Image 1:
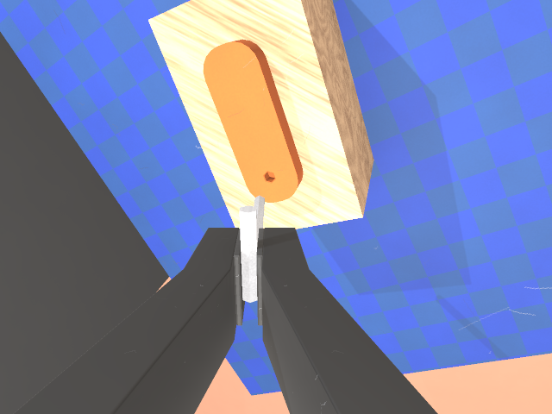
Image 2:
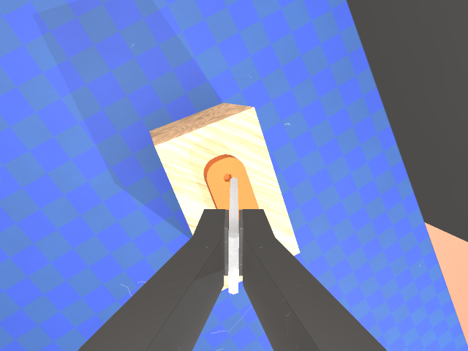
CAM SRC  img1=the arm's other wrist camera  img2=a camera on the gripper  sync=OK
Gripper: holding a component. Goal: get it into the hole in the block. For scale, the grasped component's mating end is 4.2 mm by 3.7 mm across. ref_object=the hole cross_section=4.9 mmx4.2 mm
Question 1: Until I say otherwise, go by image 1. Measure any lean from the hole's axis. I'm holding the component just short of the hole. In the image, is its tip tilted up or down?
Down
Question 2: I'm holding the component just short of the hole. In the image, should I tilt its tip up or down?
Up
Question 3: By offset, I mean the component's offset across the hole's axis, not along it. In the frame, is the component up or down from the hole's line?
It's down from the line in the frame.
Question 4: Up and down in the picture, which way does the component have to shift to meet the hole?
Up
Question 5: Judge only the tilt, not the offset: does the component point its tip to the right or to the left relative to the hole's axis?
Left
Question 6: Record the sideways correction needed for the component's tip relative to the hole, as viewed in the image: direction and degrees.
Right, 16°
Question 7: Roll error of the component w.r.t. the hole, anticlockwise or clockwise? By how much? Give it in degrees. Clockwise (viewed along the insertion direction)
Clockwise, 19°
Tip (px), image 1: (259, 200)
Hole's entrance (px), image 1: (269, 177)
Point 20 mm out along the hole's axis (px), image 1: (253, 197)
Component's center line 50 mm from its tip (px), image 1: (252, 268)
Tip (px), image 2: (234, 180)
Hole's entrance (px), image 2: (227, 177)
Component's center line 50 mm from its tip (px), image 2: (233, 226)
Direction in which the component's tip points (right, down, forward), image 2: [0.00, -0.33, 0.94]
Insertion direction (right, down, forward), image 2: [-0.27, -0.24, 0.93]
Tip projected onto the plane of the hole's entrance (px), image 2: (226, 173)
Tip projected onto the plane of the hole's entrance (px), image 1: (271, 183)
